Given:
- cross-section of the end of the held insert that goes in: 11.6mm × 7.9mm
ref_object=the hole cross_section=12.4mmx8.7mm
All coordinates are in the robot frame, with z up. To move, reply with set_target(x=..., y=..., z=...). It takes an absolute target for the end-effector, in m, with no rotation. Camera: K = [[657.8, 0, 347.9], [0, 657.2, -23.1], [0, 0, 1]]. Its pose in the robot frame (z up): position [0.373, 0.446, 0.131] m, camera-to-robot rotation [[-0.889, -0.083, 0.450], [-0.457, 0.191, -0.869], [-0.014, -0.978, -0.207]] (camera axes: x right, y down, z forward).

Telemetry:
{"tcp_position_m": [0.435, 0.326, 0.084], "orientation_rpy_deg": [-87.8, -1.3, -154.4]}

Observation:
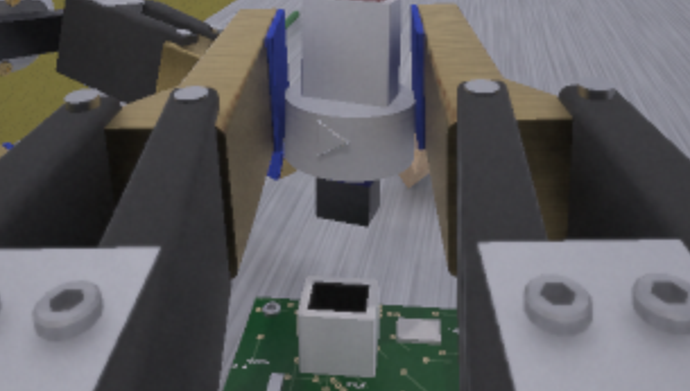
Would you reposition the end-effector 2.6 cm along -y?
set_target(x=0.435, y=0.300, z=0.084)
